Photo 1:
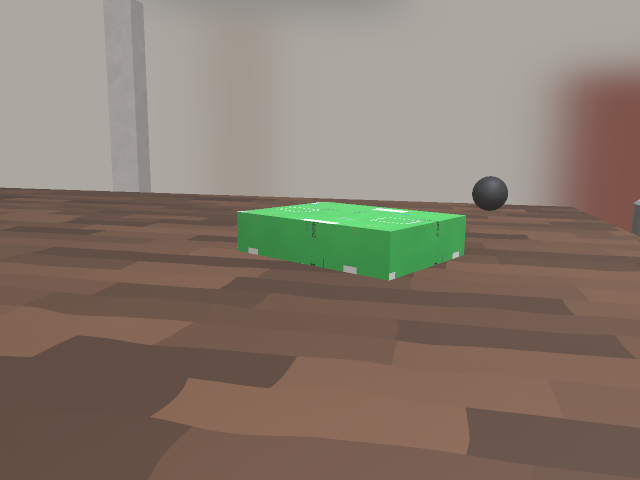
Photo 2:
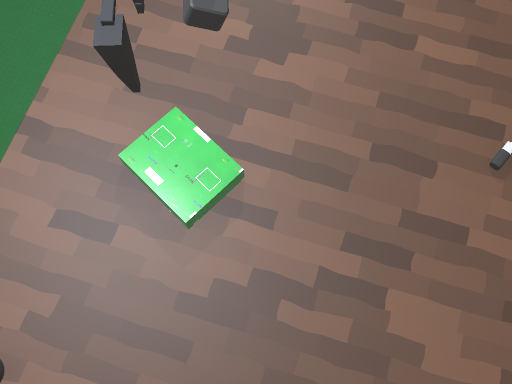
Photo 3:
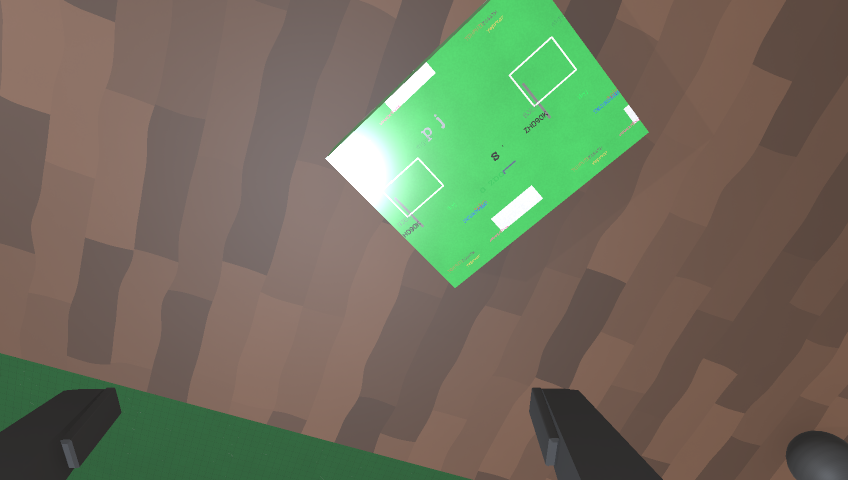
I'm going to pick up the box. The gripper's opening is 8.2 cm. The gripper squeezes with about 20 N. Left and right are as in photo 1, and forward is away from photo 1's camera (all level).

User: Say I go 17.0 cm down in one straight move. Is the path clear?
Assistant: No
